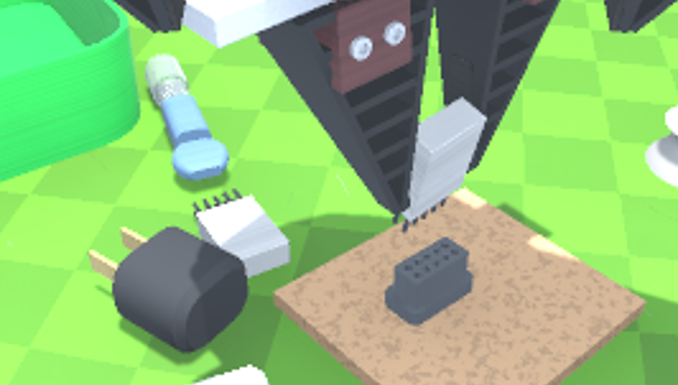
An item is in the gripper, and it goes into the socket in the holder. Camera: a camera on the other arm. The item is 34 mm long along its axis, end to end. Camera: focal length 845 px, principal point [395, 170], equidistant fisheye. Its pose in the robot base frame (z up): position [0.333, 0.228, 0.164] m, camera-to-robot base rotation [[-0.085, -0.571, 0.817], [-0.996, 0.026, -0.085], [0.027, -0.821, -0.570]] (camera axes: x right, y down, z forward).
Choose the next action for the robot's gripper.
Tilt the item's tail end 10° left and 15° farther from the camera, pivoting on its tip. Turn it 3° clockwise, as seen from its tail end. Shift the item 4.2 mm right and 2.3 mm closer to the camera. Then guide it straight in.

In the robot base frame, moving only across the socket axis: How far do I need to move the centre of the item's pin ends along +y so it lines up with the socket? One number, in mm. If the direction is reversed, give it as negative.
-3.8

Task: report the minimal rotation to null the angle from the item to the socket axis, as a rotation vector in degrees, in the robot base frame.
[-7, 16, 0]

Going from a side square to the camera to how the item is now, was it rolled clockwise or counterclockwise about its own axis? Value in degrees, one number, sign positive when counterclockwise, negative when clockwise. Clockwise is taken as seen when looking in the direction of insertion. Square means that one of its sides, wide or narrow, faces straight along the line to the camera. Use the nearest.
-30

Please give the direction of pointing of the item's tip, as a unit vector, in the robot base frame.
[0.27, 0.13, -0.95]
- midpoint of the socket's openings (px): [431, 259]
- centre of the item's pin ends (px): [418, 212]
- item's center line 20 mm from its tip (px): [434, 163]
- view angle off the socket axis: 49°
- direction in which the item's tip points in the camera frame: [-0.17, 0.63, 0.76]
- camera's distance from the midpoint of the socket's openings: 22.3 cm
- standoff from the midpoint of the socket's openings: 13.5 mm
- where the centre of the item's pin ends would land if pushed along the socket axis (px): [416, 252]
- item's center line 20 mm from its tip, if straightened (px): [422, 147]
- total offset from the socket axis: 4.8 mm
